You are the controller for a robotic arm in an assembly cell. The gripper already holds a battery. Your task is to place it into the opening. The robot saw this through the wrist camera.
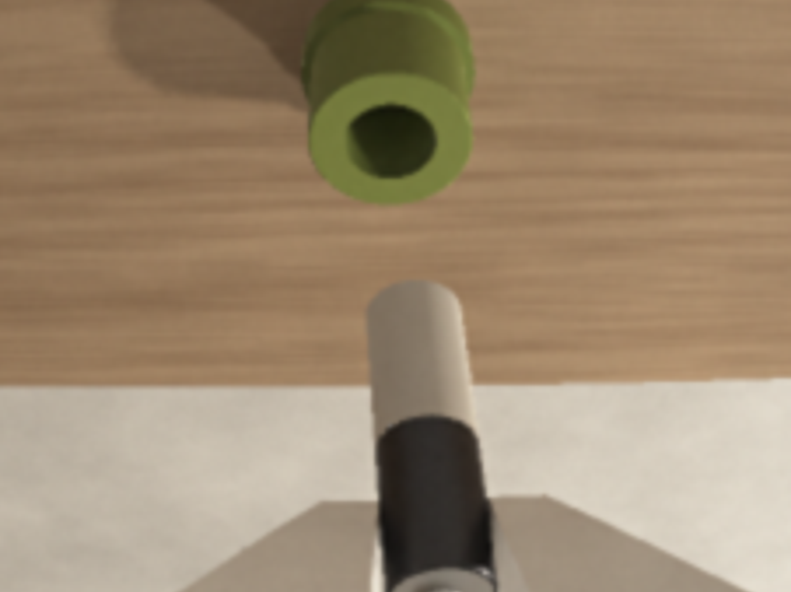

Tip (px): (412, 312)
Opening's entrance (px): (390, 142)
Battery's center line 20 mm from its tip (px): (423, 414)
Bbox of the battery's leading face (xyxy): [365, 278, 459, 345]
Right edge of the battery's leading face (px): (460, 309)
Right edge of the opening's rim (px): (437, 140)
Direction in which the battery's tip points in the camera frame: [-0.02, -0.67, 0.74]
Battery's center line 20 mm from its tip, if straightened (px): (416, 414)

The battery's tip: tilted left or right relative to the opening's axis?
Left

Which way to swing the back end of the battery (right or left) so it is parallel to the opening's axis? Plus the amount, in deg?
3 degrees left

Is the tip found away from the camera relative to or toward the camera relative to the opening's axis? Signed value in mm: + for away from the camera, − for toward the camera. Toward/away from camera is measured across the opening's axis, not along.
-5.2

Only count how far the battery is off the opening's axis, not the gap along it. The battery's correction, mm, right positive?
-2.6 mm

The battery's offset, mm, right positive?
2.6 mm

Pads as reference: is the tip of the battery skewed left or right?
Left
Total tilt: 3 degrees
